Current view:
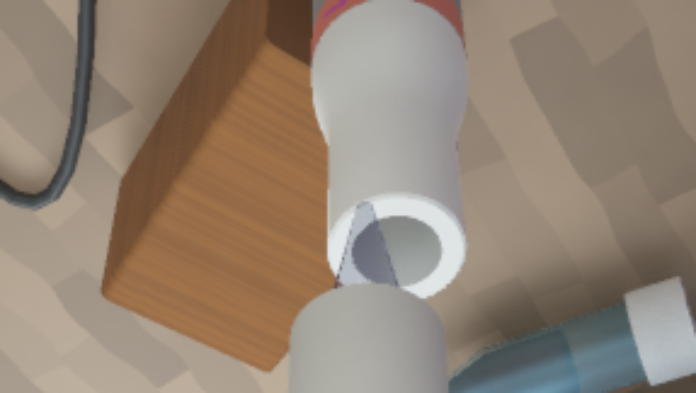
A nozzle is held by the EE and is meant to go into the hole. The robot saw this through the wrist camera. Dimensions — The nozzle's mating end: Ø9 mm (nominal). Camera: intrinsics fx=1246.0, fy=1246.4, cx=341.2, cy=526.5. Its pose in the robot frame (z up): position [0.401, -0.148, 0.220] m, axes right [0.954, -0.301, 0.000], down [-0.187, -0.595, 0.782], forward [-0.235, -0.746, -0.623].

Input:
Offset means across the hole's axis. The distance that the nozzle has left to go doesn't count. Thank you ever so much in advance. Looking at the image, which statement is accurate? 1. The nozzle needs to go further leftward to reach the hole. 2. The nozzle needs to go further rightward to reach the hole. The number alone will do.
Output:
2

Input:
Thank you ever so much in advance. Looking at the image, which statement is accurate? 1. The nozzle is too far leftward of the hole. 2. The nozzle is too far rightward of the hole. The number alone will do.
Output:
1

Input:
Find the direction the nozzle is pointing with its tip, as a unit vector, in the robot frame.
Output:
[0.01, 0.02, -1.00]

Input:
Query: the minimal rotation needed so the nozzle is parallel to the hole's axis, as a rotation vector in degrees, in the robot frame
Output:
[-1, 0, 0]

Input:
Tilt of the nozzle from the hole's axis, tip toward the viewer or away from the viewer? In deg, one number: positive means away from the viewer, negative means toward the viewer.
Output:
-1

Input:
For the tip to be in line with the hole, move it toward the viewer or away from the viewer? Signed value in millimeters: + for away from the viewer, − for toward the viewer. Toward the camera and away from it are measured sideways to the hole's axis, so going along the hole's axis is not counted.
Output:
10.9

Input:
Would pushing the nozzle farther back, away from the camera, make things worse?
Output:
No

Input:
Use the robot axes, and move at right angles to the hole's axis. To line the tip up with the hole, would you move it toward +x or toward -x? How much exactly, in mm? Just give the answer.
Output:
0.6 mm +x

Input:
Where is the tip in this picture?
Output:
(364, 208)

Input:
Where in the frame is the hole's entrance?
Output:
(396, 252)

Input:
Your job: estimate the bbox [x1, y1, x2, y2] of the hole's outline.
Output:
[351, 215, 441, 287]

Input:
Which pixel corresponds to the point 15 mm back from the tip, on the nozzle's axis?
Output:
(366, 303)

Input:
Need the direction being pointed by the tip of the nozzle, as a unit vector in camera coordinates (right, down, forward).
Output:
[0.00, -0.80, 0.61]

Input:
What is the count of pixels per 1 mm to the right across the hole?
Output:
8.5

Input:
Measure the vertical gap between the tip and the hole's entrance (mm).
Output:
5.7

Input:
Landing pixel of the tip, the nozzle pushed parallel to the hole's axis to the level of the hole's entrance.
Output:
(364, 175)

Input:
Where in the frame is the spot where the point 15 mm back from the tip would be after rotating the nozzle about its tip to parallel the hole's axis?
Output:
(366, 301)
